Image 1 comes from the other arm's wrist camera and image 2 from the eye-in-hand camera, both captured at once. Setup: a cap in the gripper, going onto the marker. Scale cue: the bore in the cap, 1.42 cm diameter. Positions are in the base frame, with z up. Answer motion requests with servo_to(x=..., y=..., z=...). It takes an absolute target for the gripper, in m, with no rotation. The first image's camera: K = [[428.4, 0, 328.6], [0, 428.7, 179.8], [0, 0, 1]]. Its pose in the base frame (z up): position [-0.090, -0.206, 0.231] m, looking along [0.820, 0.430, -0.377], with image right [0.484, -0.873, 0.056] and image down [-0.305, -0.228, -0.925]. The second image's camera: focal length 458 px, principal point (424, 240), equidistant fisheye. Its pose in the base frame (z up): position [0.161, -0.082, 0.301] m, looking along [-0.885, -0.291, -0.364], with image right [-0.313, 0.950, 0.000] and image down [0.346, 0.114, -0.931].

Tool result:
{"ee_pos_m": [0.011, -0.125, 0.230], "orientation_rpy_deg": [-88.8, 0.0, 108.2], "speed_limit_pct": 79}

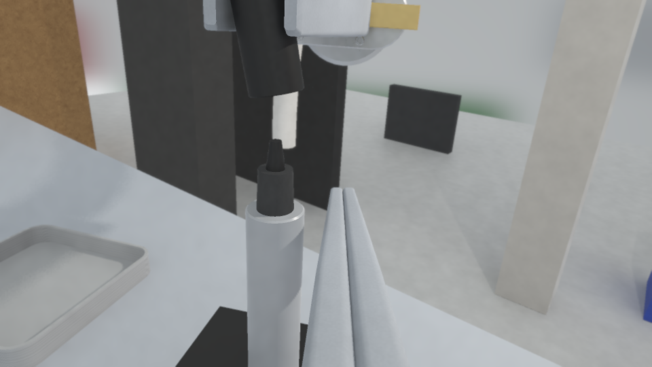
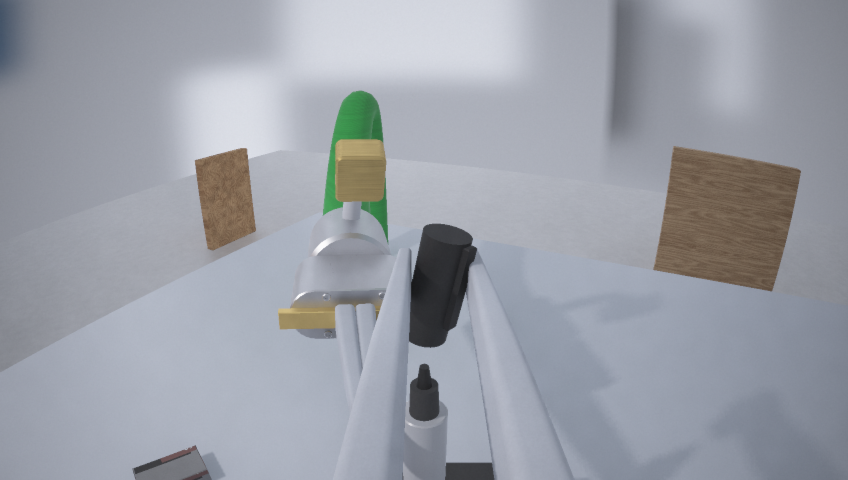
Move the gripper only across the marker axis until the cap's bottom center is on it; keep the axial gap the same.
servo_to(x=0.011, y=-0.125, z=0.230)

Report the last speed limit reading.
79%
